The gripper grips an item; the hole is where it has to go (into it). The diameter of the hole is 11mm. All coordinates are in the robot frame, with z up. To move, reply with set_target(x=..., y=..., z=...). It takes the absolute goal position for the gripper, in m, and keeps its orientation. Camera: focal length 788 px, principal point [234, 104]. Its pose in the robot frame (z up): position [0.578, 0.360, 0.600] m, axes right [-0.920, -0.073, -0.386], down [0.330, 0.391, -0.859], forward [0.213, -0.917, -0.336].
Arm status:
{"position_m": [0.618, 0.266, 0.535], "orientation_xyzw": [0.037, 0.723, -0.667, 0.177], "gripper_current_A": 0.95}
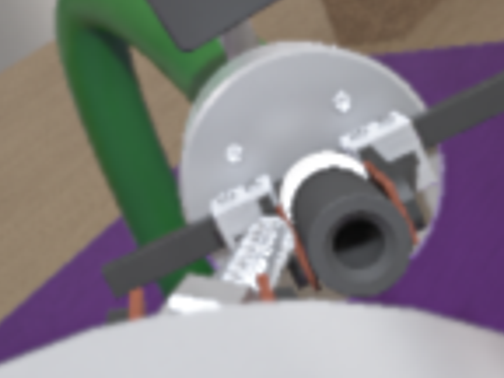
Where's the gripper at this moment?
[0.618, 0.266, 0.535]
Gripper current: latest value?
0.95 A
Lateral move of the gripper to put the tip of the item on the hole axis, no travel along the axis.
set_target(x=0.602, y=0.265, z=0.525)
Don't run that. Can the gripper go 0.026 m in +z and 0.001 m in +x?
set_target(x=0.619, y=0.266, z=0.561)
